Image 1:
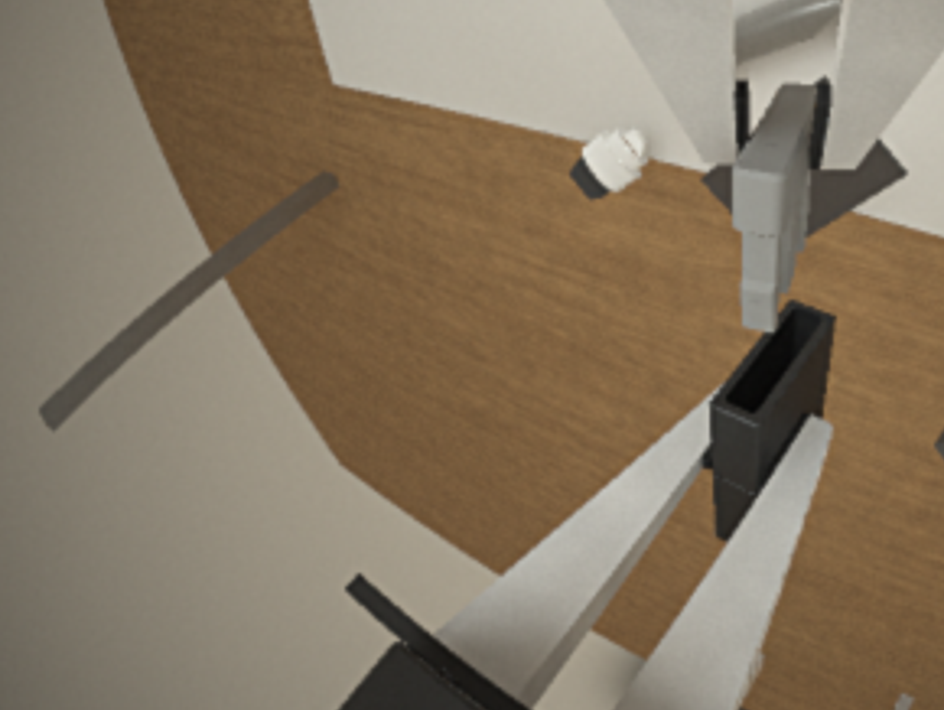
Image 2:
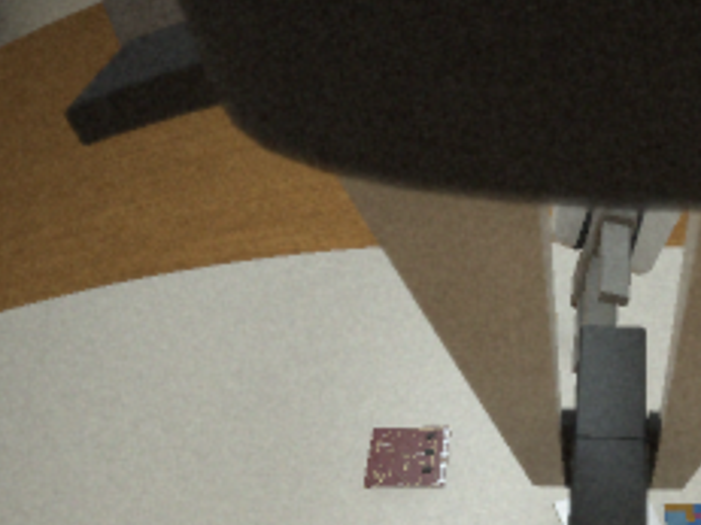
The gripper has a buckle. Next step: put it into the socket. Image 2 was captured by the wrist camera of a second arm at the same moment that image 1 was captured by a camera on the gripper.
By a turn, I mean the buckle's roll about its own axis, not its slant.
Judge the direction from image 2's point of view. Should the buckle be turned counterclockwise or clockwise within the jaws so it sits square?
clockwise

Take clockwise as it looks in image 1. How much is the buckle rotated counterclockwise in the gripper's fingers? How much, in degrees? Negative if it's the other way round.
-13
